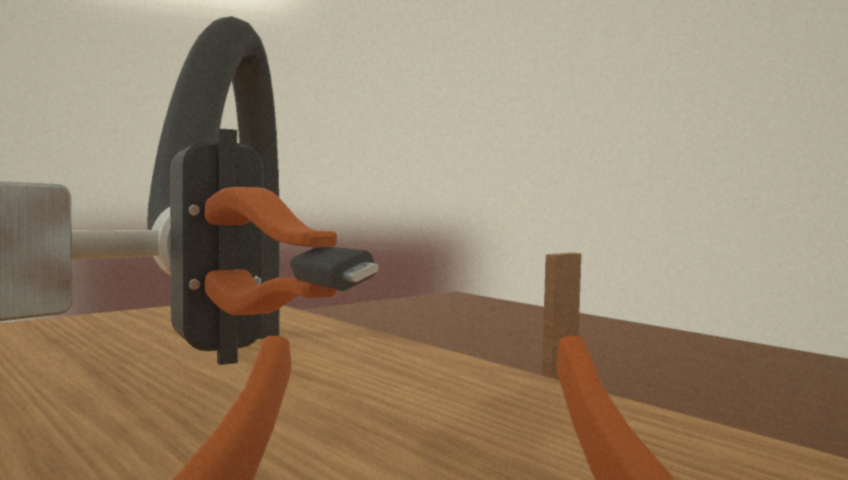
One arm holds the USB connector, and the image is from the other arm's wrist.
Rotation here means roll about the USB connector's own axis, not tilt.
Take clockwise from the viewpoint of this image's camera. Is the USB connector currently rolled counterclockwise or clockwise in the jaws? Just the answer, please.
Counterclockwise

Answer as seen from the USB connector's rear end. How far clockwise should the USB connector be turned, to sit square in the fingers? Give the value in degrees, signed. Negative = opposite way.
-23

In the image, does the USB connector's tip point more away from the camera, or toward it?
Toward
